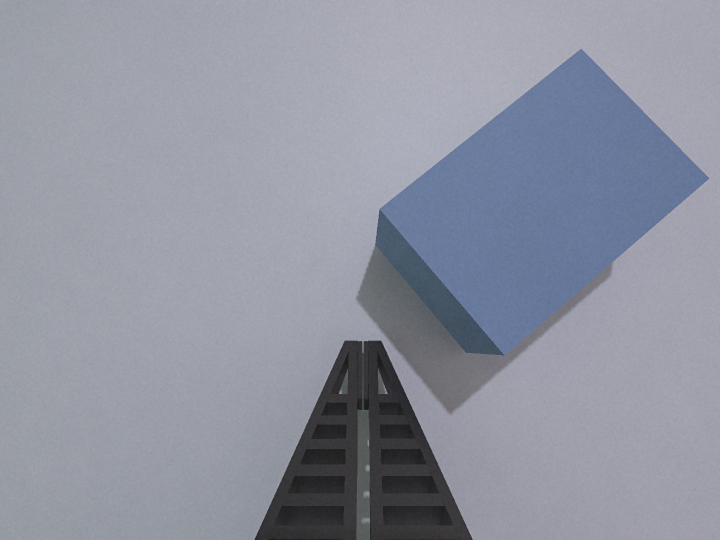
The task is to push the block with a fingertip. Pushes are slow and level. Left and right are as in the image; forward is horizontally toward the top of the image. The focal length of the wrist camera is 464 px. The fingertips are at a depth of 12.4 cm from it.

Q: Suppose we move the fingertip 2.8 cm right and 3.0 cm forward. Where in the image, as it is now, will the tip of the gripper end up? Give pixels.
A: (464, 235)

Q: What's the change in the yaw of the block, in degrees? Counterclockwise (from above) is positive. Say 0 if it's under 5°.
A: -8
